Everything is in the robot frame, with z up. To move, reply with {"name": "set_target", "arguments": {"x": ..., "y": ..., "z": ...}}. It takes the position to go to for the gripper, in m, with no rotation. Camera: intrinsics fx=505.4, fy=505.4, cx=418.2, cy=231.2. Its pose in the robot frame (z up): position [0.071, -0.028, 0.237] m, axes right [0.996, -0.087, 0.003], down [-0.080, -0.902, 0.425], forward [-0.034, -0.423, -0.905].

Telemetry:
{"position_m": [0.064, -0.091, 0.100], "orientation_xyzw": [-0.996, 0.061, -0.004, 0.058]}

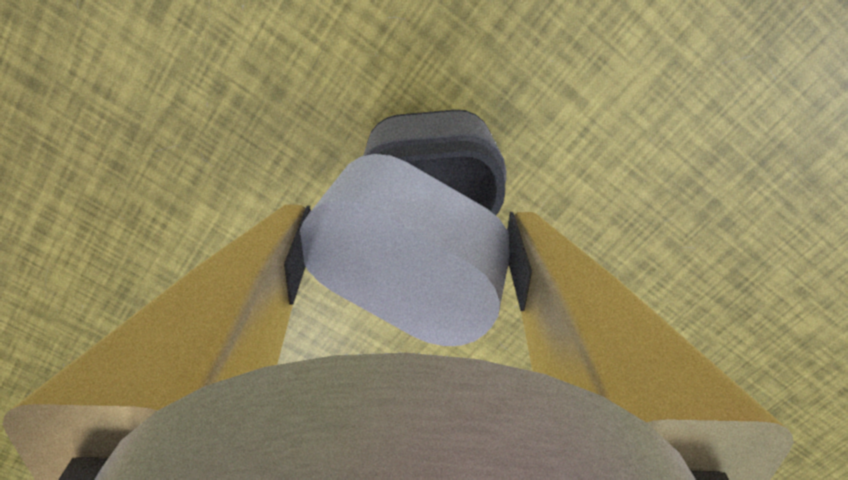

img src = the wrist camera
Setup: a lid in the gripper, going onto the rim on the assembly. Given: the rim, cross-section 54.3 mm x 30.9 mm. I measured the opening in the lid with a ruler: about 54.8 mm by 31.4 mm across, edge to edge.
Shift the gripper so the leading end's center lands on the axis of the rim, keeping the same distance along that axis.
{"name": "set_target", "arguments": {"x": 0.068, "y": -0.095, "z": 0.100}}
